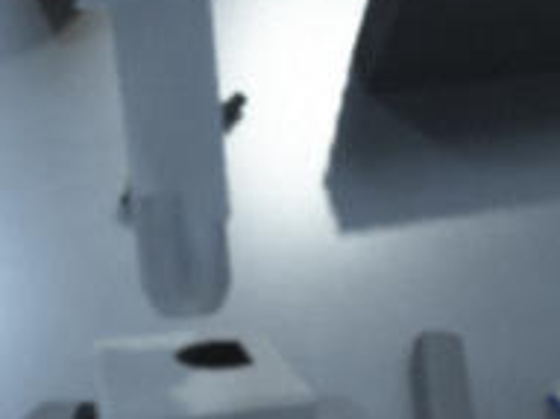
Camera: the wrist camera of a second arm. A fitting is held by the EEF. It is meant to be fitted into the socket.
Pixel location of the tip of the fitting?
(190, 309)
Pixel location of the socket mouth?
(220, 353)
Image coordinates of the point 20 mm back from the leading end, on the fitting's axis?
(172, 142)
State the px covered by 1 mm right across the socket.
8.1
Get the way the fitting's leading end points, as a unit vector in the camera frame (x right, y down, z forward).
[0.09, 0.97, 0.23]
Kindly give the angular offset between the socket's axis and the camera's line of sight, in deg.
71
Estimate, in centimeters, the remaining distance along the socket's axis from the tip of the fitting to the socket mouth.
0.6 cm
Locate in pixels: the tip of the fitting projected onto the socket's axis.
(218, 305)
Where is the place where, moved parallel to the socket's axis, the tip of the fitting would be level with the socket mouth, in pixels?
(192, 358)
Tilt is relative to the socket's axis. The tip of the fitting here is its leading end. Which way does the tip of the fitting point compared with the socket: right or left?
Right
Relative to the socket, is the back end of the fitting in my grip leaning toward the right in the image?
No
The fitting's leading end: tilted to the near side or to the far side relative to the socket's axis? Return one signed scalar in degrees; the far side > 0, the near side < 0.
0
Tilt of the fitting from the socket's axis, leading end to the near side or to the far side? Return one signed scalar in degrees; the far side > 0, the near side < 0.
0
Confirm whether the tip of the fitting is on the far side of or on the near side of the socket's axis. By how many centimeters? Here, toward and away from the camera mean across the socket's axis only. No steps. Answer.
0.1 cm to the near side
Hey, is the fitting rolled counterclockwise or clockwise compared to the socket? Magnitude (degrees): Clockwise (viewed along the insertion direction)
27° counterclockwise
